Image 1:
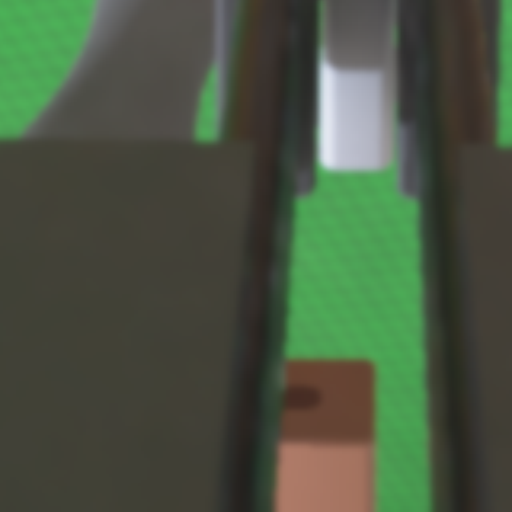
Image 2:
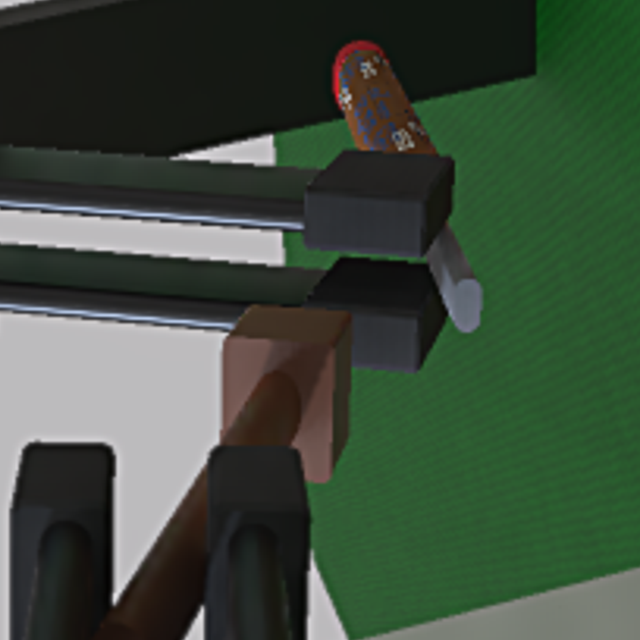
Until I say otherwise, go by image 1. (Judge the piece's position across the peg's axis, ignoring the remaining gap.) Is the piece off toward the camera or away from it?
toward
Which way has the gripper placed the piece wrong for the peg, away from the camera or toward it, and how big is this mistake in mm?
Toward the camera, 19.1 mm.
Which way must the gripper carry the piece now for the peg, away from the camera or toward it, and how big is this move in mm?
Away from the camera, 19.1 mm.
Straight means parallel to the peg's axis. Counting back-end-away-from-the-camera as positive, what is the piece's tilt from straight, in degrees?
-12.3 degrees
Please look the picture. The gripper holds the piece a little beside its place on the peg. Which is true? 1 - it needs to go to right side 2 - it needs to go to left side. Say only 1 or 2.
1
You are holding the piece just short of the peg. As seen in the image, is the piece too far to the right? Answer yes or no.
No
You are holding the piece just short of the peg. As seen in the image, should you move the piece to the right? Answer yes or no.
Yes
